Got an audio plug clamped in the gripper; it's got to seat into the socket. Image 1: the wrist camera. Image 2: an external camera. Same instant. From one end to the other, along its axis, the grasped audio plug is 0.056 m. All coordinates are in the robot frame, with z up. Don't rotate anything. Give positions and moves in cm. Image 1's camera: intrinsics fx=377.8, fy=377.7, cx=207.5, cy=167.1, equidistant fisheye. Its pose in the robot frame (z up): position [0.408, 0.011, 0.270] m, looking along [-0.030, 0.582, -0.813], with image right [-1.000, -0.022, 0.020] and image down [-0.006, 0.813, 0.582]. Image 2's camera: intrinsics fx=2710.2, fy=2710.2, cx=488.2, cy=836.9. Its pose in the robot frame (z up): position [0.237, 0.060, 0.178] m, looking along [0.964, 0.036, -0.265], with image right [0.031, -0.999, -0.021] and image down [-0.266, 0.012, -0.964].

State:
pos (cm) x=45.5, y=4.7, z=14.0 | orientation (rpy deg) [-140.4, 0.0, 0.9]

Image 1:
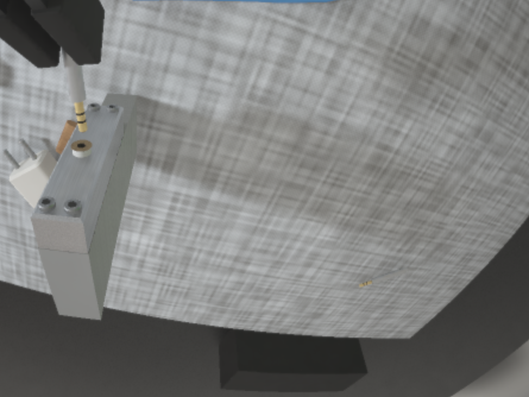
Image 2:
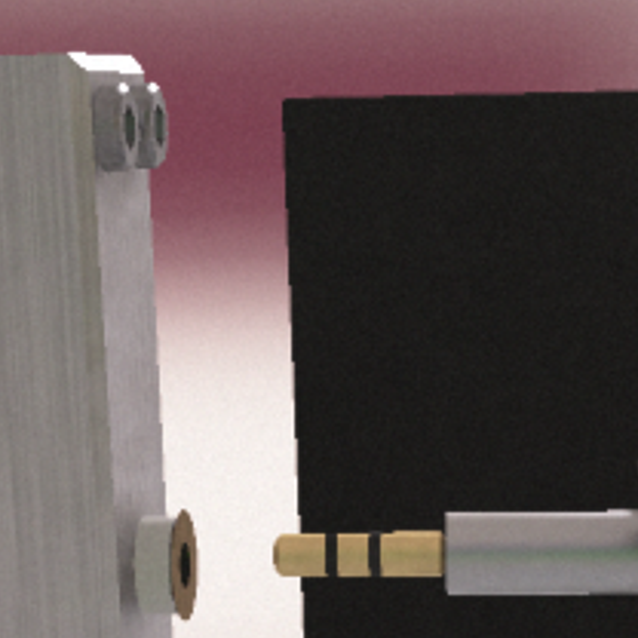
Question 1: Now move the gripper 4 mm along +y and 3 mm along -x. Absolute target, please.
x=45.2, y=5.1, z=14.0
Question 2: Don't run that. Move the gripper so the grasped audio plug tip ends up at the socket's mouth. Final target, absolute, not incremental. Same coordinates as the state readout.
x=45.7, y=5.5, z=13.9
